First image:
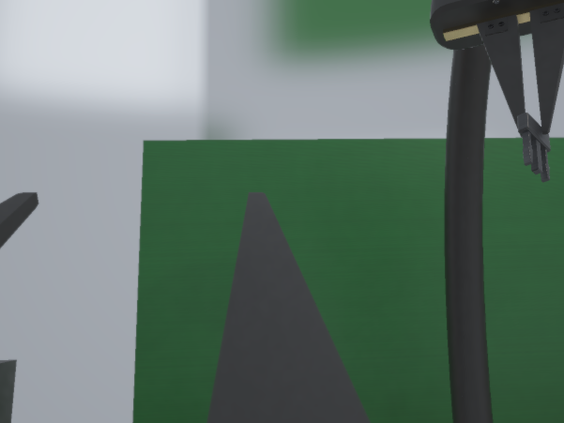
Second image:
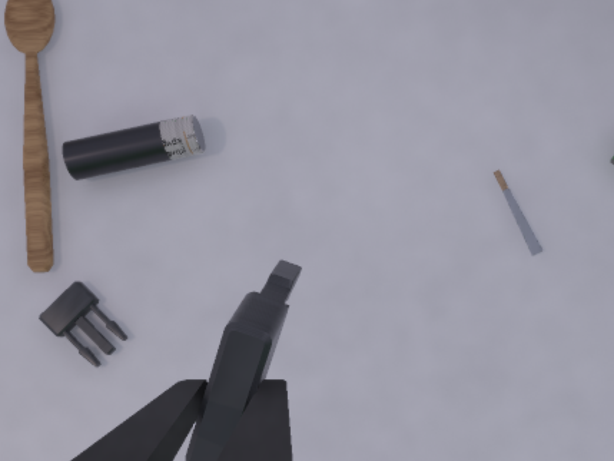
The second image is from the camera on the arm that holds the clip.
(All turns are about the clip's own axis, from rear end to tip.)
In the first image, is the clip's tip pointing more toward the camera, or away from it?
toward
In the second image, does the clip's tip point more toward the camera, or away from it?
away
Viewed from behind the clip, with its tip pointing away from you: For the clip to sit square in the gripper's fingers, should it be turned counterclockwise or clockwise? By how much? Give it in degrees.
21° counterclockwise
